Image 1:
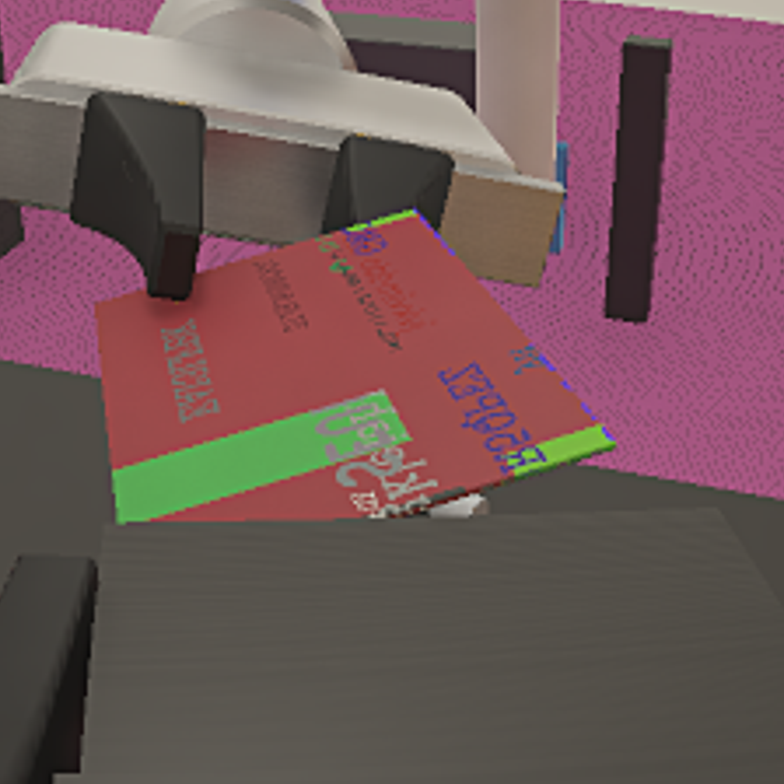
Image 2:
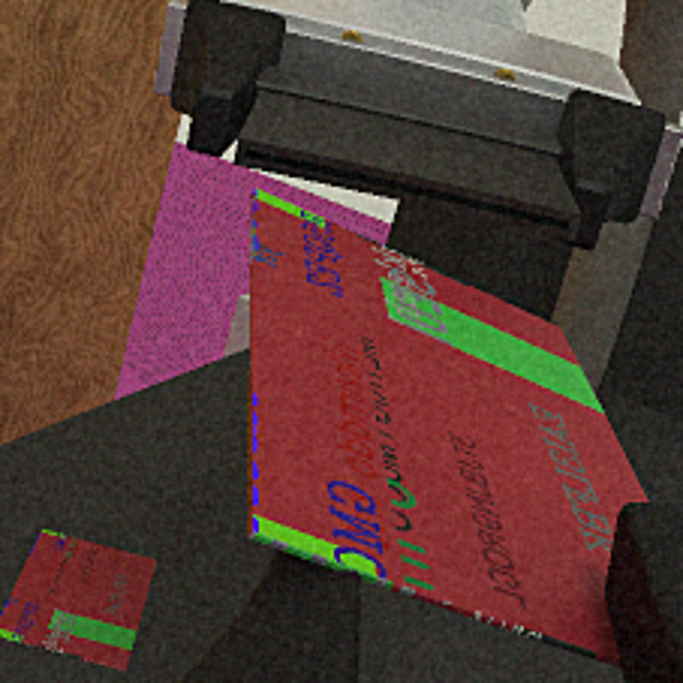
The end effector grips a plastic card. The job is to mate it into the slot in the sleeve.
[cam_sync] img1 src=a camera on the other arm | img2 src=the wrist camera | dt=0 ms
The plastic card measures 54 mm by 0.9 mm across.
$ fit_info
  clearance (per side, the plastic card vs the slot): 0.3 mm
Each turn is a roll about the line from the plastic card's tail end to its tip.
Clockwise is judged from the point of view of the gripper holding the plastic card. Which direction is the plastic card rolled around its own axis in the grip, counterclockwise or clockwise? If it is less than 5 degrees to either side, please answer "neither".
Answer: Clockwise

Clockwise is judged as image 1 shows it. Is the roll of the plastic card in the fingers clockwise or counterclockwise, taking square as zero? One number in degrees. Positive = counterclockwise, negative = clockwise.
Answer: +25

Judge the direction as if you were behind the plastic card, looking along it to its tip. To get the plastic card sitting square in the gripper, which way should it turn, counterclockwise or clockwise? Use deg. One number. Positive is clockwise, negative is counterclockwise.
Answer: -25

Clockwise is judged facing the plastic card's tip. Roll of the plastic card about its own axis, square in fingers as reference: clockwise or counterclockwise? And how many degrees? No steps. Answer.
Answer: Counterclockwise, 25 degrees
